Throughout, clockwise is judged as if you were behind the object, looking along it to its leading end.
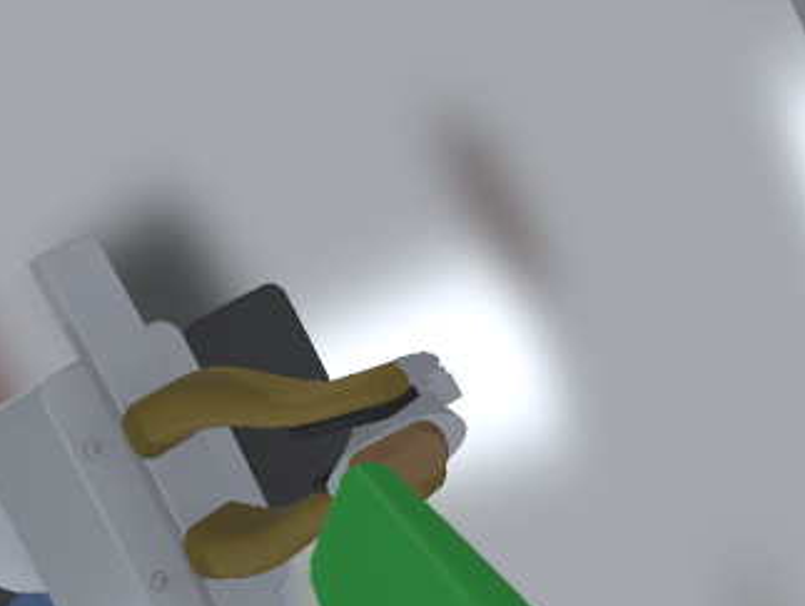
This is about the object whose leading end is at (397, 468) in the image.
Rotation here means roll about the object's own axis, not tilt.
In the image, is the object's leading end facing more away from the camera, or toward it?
Toward
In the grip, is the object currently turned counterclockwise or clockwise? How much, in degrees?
4.2° clockwise
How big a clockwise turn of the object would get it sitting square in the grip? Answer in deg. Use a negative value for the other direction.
-4.2
